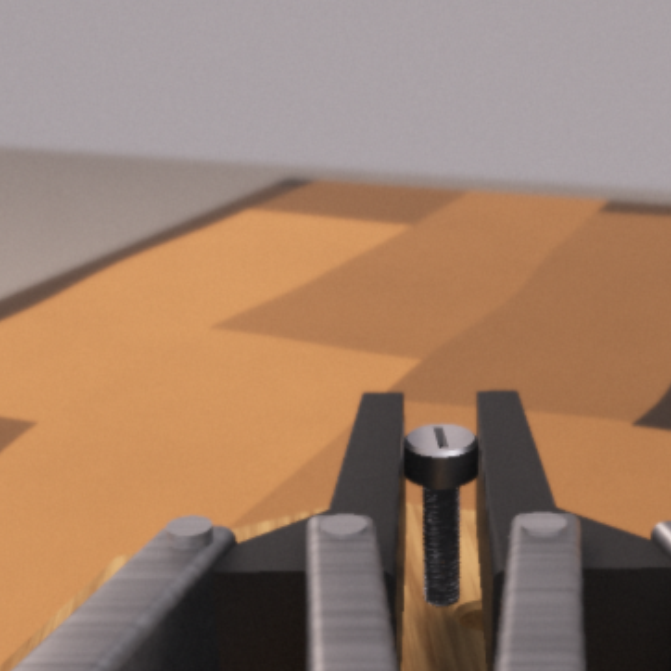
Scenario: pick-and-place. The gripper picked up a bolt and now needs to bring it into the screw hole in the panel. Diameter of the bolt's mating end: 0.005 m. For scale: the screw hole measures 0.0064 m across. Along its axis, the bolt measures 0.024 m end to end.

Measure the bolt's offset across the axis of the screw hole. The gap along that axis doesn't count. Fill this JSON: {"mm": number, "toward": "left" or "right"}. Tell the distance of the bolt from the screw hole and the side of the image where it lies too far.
{"mm": 5.6, "toward": "left"}
